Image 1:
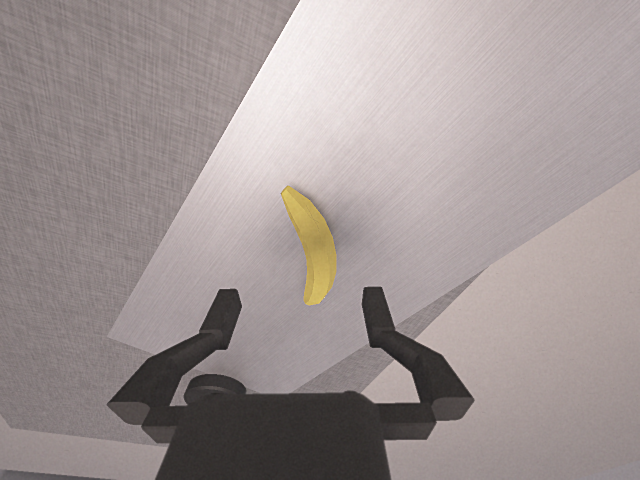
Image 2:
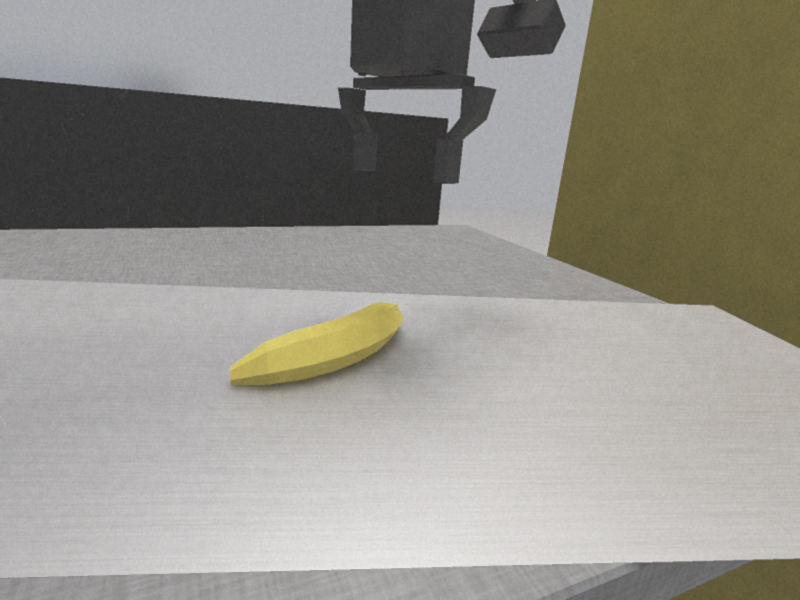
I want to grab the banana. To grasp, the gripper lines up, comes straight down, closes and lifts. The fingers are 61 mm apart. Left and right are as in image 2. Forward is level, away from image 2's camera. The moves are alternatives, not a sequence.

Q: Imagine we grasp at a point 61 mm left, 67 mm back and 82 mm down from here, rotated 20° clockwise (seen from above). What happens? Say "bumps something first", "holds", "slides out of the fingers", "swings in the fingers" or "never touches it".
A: never touches it

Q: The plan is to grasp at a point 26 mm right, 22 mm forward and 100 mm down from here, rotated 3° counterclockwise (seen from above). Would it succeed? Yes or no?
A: No

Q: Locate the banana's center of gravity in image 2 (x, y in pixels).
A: (344, 338)

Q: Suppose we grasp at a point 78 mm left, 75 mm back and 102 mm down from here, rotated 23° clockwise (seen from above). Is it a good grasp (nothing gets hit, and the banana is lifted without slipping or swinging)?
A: Yes

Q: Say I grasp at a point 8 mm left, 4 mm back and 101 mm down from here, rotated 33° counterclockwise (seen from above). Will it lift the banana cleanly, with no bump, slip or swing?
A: Yes

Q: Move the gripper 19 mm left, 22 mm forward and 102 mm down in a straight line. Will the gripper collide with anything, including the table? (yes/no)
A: yes
